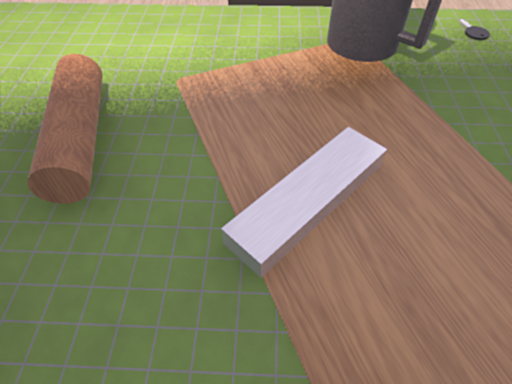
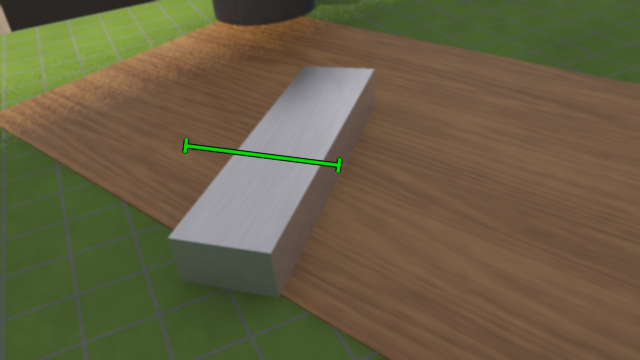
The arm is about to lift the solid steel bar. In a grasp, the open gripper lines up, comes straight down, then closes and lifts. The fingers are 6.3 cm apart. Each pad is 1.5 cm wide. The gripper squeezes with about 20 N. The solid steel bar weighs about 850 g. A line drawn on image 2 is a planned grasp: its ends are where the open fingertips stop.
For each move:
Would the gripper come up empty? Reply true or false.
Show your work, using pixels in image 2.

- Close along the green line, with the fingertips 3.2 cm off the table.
Open fingertips: (185, 145) and (338, 165)
Way in: clear.
Between the pads: nothing. They close 1.2 cm short of it.
Answer: true
